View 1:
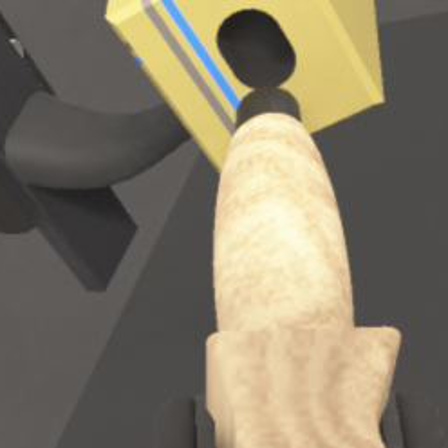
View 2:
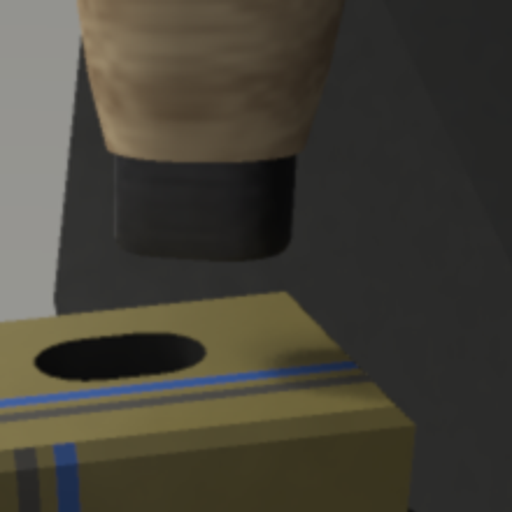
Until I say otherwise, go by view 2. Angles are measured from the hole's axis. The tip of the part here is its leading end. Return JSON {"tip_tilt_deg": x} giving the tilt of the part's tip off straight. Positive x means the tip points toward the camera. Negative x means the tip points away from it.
{"tip_tilt_deg": 3.2}
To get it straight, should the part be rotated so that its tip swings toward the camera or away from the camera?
Away from the camera
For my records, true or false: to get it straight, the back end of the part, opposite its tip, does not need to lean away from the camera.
True
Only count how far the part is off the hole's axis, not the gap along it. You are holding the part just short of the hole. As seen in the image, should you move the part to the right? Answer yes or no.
No
